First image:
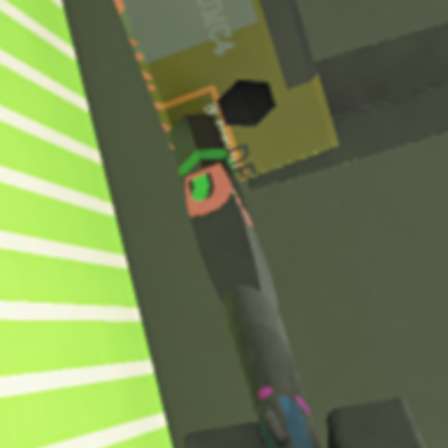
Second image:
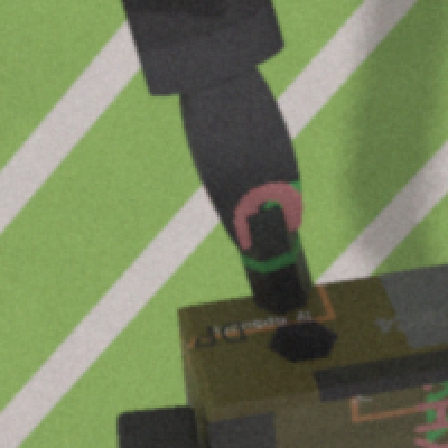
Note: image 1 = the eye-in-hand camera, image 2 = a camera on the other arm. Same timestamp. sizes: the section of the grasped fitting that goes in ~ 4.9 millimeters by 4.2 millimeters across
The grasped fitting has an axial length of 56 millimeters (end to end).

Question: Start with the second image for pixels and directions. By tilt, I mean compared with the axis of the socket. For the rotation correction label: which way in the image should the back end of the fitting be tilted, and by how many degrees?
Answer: Right, 11°

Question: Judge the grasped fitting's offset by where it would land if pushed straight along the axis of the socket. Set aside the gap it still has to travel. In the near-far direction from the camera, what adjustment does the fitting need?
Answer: Move it nearer the camera.

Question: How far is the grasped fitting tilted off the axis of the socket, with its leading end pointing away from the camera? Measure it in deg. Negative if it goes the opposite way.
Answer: 1

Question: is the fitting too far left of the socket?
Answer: yes
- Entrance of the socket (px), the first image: x=246, y=103
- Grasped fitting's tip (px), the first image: x=194, y=130
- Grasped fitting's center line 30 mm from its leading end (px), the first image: x=281, y=408
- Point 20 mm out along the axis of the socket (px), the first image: x=300, y=248
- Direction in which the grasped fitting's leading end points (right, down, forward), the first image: [-0.19, -0.80, 0.57]
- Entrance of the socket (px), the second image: x=302, y=341
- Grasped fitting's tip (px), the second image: x=285, y=297
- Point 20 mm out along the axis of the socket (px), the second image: x=293, y=113
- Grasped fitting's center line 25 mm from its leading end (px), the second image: x=203, y=22
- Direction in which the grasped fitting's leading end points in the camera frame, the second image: [0.27, 0.75, 0.60]
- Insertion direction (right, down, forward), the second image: [0.09, 0.79, 0.61]
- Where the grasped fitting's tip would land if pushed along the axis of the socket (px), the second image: x=285, y=303
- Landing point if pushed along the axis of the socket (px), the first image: x=192, y=126

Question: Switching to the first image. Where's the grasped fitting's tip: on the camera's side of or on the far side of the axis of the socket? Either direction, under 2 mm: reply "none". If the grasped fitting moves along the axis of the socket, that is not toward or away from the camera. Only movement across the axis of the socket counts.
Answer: none

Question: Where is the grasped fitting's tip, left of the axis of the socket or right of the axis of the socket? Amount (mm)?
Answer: Left, 5.1 mm

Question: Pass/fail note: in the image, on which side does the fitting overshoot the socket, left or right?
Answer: Left
